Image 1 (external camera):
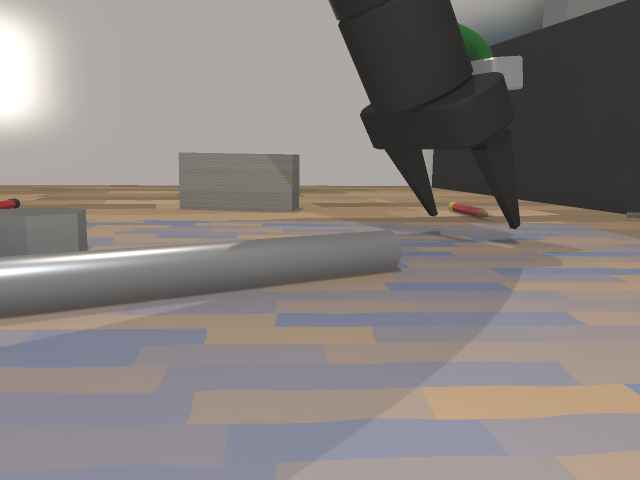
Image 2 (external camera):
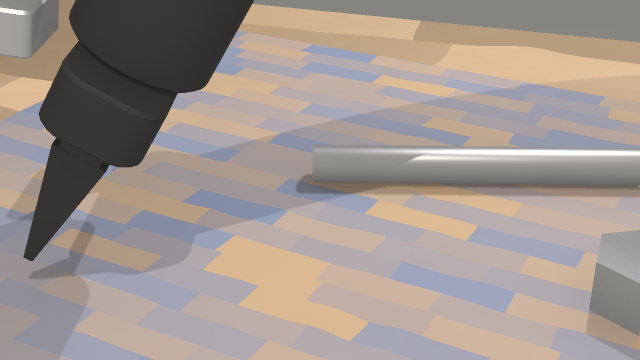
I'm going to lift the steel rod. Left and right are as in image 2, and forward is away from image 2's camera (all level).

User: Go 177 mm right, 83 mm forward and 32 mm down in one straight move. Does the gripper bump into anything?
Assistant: Yes
